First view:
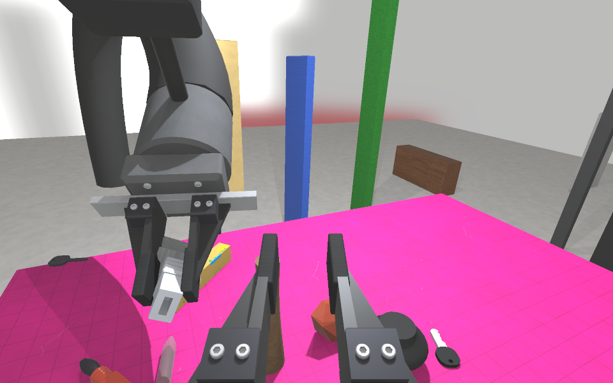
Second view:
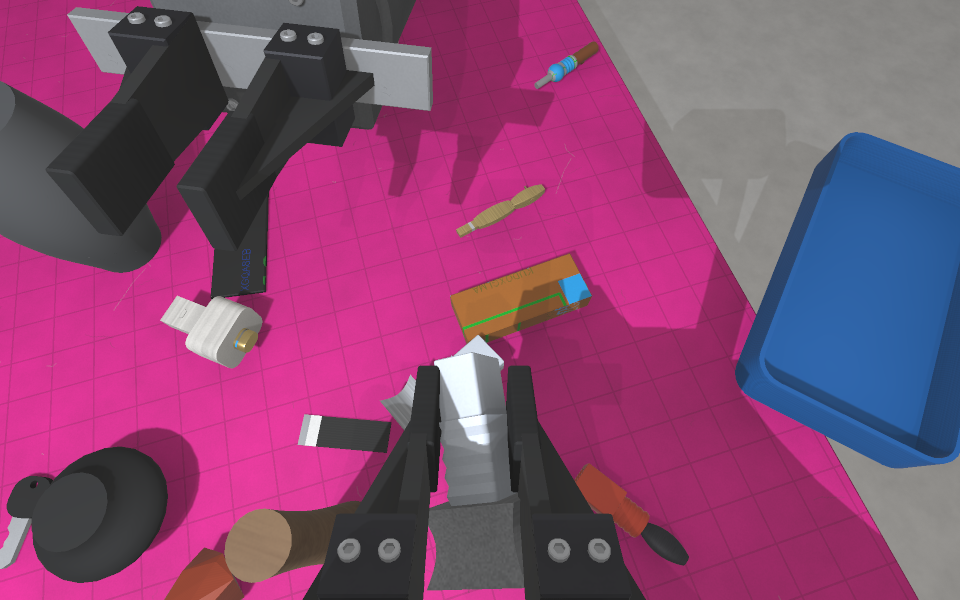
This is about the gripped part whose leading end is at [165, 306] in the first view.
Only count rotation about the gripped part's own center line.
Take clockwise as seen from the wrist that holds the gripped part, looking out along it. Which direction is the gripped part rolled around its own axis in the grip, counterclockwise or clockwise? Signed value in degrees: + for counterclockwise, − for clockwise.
25

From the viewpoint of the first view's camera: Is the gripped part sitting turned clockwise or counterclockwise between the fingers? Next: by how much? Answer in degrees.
Clockwise, 25 degrees

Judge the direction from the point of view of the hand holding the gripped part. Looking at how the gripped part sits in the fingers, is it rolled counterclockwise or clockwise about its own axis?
Counterclockwise

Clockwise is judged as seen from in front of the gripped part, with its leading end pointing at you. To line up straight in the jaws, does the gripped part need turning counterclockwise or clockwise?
Counterclockwise
